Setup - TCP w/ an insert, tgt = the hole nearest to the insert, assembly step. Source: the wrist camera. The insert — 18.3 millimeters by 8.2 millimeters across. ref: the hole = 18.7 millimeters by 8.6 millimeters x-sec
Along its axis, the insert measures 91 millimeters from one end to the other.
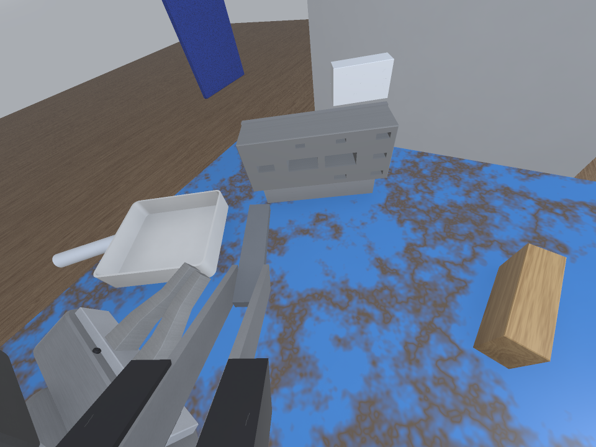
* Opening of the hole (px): [265, 168]
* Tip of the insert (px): [260, 207]
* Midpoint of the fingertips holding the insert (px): [252, 276]
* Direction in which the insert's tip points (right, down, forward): [-0.02, -0.76, 0.65]
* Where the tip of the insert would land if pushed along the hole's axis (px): [264, 172]
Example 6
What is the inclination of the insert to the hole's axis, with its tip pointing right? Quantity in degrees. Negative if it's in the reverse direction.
0
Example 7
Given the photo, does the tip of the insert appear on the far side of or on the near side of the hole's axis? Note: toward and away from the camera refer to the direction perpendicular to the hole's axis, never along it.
Far side
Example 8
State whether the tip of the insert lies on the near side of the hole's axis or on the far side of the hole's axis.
Far side
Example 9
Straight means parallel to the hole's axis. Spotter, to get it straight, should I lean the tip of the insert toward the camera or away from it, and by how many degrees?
Toward the camera, 2°
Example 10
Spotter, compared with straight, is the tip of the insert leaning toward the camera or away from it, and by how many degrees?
Away from the camera, 2°
